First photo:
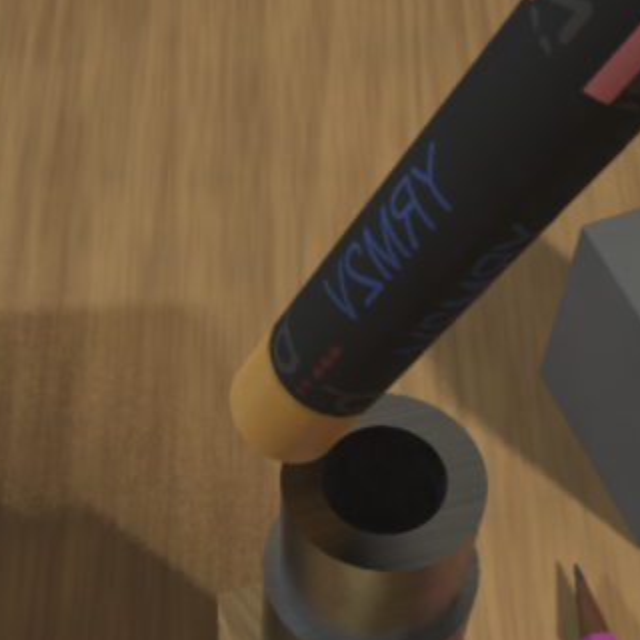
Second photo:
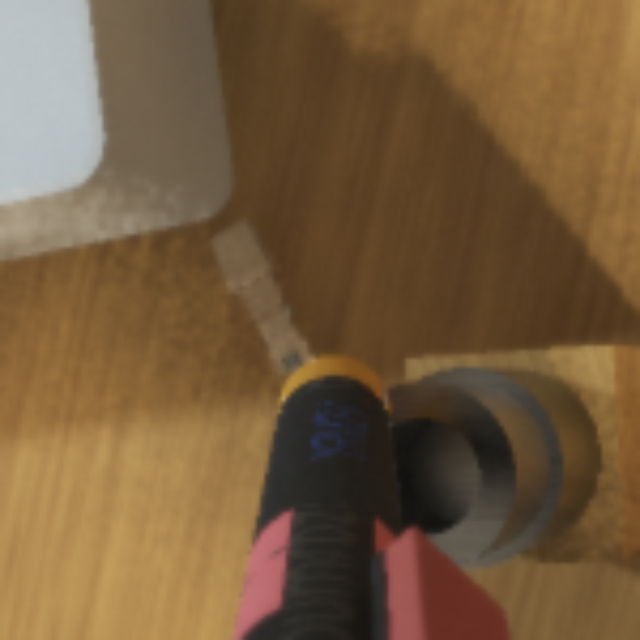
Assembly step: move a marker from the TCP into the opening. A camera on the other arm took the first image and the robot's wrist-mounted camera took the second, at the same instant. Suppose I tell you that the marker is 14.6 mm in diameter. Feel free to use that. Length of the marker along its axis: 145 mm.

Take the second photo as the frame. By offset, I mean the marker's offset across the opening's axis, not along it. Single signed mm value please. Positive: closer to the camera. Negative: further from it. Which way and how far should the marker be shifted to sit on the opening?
9.4

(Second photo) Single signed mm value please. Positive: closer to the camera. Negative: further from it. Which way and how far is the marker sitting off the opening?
-9.4

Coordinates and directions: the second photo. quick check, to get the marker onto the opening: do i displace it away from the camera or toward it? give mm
toward the camera, 9.4 mm

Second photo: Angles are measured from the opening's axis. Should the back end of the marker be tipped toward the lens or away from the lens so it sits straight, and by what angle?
Away from the lens, 16.5°

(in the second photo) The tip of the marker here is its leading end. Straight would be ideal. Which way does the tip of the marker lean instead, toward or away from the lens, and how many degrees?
Away from the lens, 16.5°

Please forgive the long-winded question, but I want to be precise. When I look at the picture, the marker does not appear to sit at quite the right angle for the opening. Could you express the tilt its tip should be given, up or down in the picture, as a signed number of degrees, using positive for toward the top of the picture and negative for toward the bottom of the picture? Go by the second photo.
-13.5°

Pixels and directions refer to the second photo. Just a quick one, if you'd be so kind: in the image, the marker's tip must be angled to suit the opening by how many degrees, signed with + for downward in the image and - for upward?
+13.5°

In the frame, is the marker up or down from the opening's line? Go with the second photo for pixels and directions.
It's up from the line in the frame.

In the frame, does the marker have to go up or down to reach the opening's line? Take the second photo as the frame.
It has to go down in the frame.

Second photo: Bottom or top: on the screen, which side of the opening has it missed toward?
top
